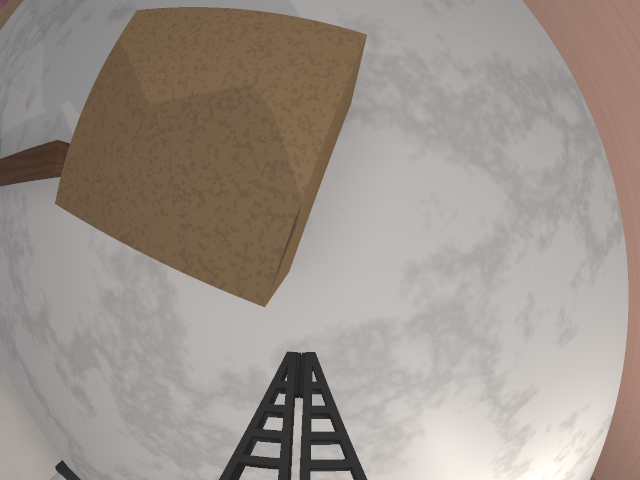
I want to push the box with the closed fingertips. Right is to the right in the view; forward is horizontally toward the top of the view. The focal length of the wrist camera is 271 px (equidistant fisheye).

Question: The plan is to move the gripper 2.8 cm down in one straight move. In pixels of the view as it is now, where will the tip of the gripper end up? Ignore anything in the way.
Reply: (305, 330)

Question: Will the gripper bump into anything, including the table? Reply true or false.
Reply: false

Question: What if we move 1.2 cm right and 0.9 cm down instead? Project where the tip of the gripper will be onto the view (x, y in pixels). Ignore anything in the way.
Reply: (327, 346)

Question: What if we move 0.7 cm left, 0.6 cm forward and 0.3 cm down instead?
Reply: (285, 340)

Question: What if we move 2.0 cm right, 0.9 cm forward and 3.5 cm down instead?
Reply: (342, 311)

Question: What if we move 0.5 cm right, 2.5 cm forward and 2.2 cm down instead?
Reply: (315, 289)

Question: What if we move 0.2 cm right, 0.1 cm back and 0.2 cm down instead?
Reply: (305, 354)

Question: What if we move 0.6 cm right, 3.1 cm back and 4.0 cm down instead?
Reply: (317, 368)

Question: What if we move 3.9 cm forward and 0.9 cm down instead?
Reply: (301, 264)

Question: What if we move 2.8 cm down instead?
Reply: (305, 330)
